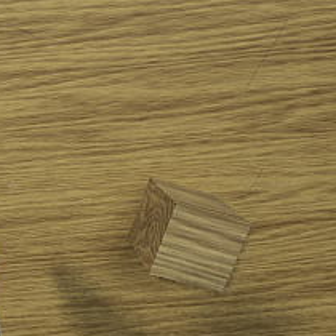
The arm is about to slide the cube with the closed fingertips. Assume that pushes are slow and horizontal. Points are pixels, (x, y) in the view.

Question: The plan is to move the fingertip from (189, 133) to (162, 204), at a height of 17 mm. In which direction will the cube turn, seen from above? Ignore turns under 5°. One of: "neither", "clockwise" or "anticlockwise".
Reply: anticlockwise
